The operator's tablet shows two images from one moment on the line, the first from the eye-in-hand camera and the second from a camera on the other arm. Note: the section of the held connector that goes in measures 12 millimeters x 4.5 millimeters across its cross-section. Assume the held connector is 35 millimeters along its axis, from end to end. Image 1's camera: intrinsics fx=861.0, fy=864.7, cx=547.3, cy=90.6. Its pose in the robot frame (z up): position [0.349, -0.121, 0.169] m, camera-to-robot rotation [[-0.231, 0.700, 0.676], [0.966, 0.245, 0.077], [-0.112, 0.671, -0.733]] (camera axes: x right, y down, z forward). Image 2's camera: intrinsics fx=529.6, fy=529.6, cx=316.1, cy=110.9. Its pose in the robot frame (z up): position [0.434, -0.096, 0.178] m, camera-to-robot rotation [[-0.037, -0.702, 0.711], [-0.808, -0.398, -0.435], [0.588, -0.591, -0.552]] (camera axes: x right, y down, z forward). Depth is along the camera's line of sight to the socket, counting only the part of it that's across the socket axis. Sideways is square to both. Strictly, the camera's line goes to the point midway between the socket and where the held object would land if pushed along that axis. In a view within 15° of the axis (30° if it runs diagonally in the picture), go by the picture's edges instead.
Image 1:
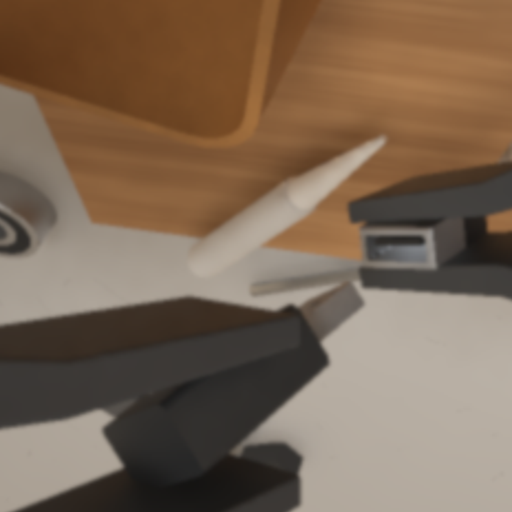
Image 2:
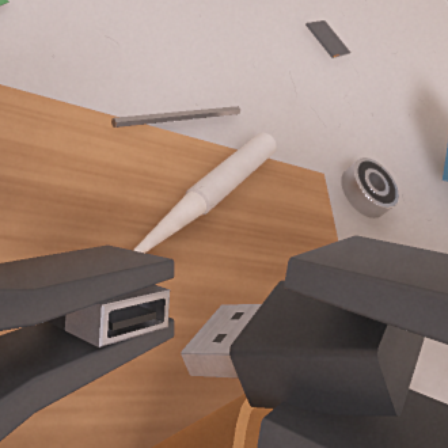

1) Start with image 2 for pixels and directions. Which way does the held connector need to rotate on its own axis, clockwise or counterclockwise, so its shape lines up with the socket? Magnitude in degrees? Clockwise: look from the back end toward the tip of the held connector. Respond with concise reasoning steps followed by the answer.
Across its tip, its midline runs from (201, 326) to (210, 349)
Matched to the socket, that would run from (205, 324) to (207, 352)
So it's rolled about 24° counterclockwise
Answer: clockwise, 24°

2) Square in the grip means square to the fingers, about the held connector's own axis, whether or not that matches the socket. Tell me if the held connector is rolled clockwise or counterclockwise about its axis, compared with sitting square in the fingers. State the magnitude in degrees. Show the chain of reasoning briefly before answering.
Across its tip, its midline runs from (201, 326) to (210, 349)
Square in the fingers, that would run from (204, 324) to (207, 352)
So it's rolled about 24° counterclockwise
Answer: counterclockwise, 24°

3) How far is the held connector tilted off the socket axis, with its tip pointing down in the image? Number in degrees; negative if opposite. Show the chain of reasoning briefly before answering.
Tip at (206, 338)
30 mm back along its center line: (371, 340)
If it were straight, that would be at (356, 397)
The difference has a component of 59.3 px up in the image
At about 8.01 px/mm, that's 59.3 / 8.01 = 7.4 mm
Its back end leans asin(7.4 / 30) = 14° that way, so its tip points down in the image
Answer: 14

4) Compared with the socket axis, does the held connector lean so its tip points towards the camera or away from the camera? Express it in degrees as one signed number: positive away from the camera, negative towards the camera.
-3

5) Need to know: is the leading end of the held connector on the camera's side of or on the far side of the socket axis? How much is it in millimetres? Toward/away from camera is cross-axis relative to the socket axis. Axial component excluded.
camera's side, 2.3 mm

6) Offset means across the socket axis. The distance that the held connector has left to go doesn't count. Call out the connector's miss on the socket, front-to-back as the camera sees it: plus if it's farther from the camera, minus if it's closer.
-2.3 mm
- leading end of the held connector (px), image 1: (336, 301)
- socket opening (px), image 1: (395, 248)
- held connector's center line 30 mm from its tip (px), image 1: (182, 424)
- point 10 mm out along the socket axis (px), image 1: (366, 266)
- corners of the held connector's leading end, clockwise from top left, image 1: (307, 299), (351, 279), (367, 304), (321, 323)
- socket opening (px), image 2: (137, 317)
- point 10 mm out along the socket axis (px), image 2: (169, 330)
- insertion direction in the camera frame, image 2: [-0.79, 0.01, 0.62]
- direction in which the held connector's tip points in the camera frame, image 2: [-0.87, 0.19, 0.46]
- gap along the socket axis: 21.8 mm
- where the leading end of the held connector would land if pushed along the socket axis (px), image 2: (131, 309)
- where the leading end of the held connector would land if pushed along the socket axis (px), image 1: (404, 258)
